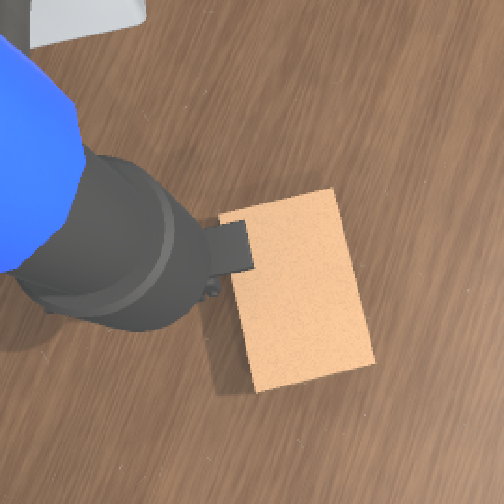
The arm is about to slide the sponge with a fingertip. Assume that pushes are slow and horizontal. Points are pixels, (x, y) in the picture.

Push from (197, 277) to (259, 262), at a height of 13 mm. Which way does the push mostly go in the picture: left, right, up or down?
right

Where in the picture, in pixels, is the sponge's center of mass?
(298, 291)

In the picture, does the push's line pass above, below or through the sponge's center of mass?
Above it

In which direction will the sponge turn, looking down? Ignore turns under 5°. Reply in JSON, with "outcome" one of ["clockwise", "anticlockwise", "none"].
{"outcome": "clockwise"}
